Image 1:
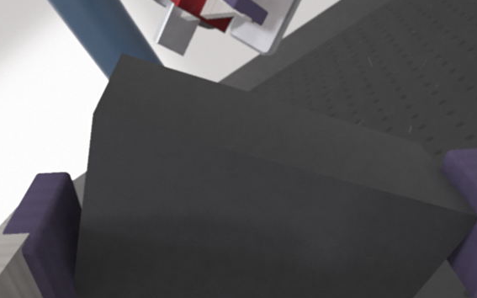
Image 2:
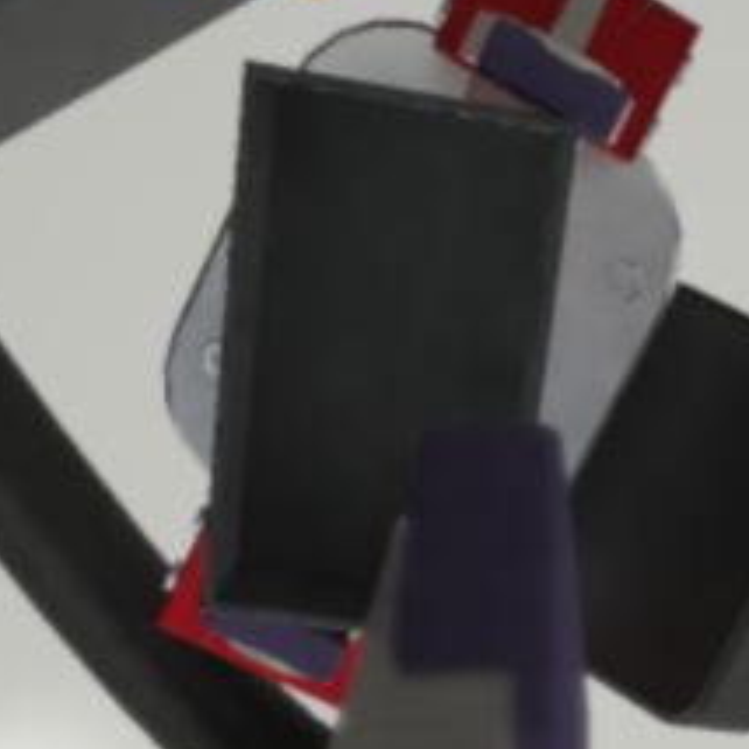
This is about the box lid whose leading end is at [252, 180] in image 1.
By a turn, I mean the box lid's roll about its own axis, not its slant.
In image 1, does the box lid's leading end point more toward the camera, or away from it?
Away
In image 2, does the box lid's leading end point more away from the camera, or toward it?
Toward
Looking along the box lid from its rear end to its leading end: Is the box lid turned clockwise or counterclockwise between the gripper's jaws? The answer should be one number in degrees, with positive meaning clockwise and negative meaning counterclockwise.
19.6
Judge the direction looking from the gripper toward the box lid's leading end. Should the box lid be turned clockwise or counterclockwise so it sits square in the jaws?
Counterclockwise
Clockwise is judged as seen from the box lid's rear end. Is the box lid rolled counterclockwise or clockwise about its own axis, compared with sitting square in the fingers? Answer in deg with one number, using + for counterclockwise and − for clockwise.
-19.6
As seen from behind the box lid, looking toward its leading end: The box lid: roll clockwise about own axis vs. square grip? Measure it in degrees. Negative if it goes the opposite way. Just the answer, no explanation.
19.6
